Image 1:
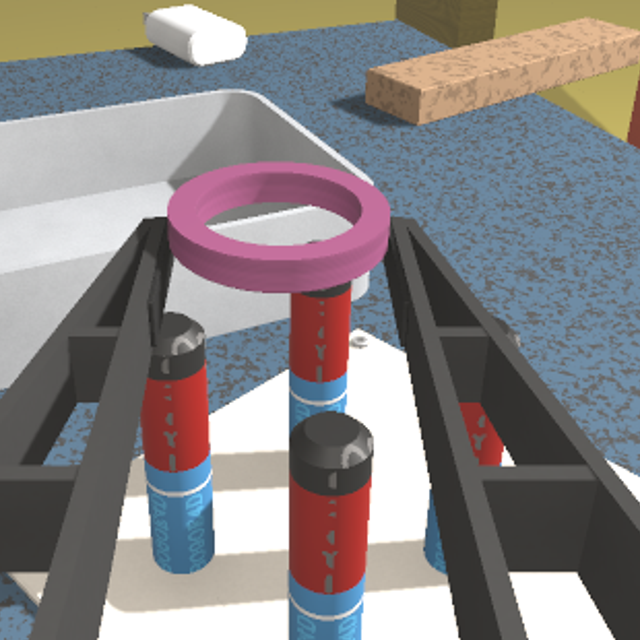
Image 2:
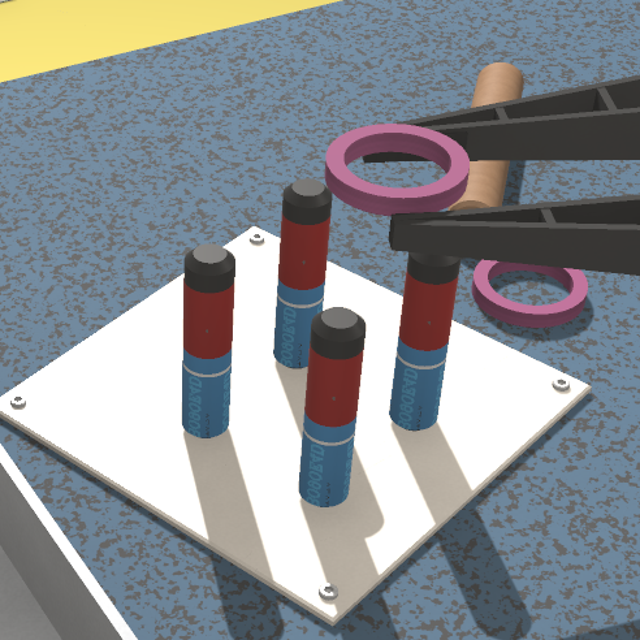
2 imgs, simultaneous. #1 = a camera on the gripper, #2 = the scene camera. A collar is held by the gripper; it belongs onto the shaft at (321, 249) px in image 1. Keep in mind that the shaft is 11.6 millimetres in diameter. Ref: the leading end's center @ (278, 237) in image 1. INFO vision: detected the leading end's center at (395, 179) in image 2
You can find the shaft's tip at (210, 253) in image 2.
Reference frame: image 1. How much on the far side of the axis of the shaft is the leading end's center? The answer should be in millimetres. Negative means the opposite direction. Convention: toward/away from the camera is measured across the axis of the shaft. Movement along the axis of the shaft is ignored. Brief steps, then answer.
Image 1: leading end at (278, 237), shaft at (321, 249)
Image 2: leading end at (395, 179), shaft at (210, 253)
Let g be the gap along the axis, d the offset away from image 1's camera, and s the offset to the right in image 1
s ≈ -6.7 mm
In image 1 it looks 1.5 mm out along the axis: 0.88 g + 0.48 d + 0.01 s = 1.5
In image 2 it looks 38.4 mm across the axis (right is positive): -1.0 d - 0.08 s = 38.4
Solving: g = 22.4 mm, d = -37.9 mm
So: -37.9
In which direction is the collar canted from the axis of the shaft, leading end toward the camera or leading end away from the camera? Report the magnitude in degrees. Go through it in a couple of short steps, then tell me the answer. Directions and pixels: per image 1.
If it were straight, the collar would be seen about 62° from end-on
It's seen about 62° from end-on
Its top leans 62 - 62 = 0°
So: 0°
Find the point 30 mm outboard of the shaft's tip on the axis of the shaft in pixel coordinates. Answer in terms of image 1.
(325, 91)
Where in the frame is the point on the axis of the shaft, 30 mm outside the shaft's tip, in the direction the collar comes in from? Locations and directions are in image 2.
(213, 137)
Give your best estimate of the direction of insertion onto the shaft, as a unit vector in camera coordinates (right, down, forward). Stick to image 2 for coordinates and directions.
[0.04, 0.77, 0.64]
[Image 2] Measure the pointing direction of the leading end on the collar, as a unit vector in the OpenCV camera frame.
[0.05, 0.77, 0.63]
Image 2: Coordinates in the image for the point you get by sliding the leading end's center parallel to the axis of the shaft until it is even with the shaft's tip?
(385, 266)
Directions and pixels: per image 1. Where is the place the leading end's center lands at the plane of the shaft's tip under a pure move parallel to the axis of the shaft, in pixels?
(278, 372)
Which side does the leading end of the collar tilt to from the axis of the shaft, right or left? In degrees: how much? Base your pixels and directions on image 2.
0°
